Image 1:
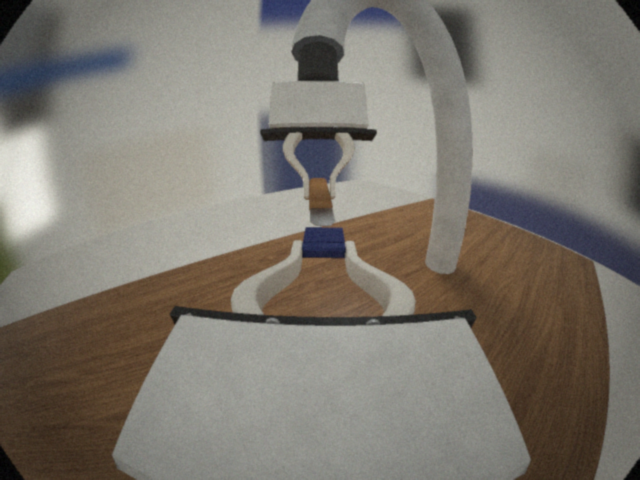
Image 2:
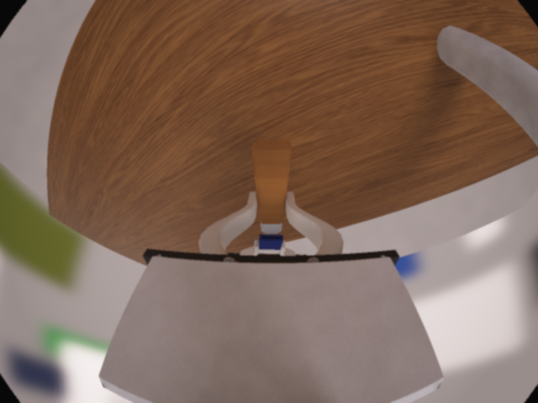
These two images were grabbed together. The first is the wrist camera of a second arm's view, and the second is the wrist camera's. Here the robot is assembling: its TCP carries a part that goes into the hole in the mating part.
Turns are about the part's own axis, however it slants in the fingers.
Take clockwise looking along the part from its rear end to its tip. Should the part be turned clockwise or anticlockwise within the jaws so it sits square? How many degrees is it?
0°
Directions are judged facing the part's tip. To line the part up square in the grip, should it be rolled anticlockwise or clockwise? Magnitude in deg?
0°
